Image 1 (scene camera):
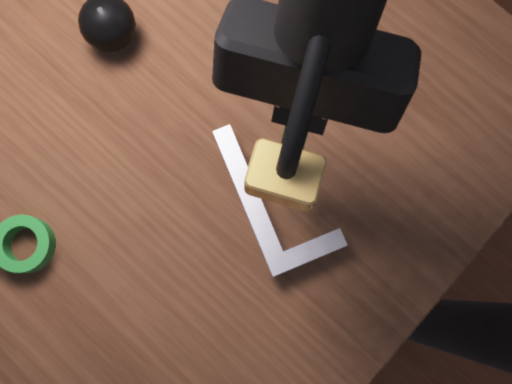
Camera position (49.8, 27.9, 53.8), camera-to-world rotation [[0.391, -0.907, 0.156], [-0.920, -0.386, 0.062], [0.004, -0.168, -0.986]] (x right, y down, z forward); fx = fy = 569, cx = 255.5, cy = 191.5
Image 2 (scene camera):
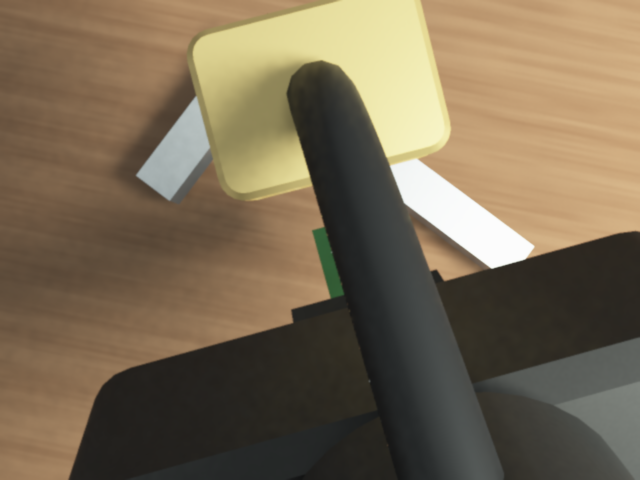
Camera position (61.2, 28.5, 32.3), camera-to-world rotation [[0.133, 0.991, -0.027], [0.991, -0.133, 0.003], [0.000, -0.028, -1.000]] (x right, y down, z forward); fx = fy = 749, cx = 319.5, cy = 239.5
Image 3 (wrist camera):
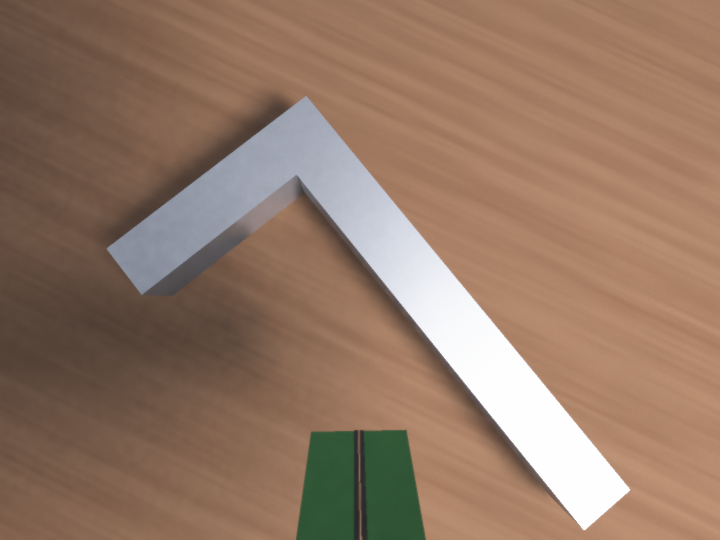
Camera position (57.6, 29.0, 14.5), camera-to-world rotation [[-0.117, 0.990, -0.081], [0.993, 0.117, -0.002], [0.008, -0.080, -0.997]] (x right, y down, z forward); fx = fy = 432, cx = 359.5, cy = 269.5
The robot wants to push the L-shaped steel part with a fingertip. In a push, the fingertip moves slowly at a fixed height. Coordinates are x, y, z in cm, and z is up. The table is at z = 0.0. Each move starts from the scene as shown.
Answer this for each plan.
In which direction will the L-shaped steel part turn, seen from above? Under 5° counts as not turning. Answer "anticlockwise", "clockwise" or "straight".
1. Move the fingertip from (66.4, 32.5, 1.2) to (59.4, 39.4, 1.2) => anticlockwise
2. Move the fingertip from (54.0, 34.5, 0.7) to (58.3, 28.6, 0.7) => clockwise
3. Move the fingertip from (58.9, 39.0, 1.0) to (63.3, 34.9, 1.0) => clockwise
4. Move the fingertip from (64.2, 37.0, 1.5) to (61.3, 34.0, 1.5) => straight
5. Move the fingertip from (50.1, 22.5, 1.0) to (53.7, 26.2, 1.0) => straight
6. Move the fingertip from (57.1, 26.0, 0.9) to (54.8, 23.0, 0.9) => clockwise
